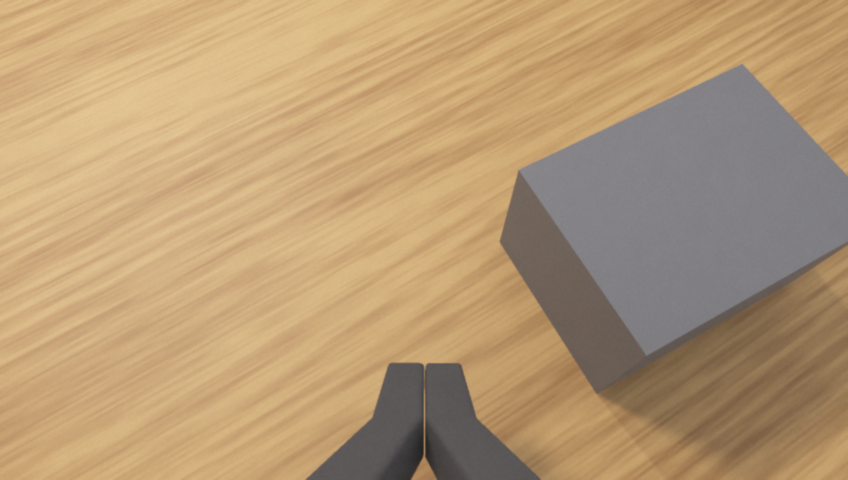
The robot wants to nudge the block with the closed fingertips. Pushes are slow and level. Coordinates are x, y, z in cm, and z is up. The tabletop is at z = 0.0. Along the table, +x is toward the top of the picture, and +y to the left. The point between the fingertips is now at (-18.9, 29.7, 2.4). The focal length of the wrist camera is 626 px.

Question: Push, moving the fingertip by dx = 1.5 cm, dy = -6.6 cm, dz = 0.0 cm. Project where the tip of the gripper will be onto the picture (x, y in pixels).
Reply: (702, 318)

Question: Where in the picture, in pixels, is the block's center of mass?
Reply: (668, 231)

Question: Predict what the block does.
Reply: It slides, and turns counterclockwise by about 35° (seen from above).

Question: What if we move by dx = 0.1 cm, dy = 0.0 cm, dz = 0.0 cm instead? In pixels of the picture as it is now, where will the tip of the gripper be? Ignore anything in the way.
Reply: (424, 379)

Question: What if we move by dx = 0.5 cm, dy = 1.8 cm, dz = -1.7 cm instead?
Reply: (354, 376)
